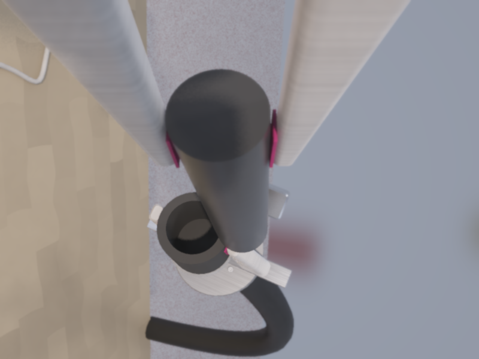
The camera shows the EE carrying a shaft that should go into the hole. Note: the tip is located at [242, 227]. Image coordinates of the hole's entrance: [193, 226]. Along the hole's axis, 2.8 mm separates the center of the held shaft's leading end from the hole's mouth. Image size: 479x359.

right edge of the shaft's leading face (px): [267, 227]
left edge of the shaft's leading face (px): [216, 227]
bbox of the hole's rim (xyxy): [165, 200, 220, 254]
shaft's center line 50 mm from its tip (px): [236, 199]
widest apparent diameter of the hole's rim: 56 px
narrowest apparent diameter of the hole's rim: 53 px
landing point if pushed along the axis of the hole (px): [242, 228]
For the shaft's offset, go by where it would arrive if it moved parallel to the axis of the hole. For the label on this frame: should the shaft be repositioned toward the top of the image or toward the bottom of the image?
Top
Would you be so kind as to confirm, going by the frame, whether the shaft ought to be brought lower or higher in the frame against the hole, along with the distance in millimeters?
Higher, 1.1 mm
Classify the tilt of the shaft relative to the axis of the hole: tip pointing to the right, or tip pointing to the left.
right
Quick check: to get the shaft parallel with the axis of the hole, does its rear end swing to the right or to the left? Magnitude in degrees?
right, 2.4°
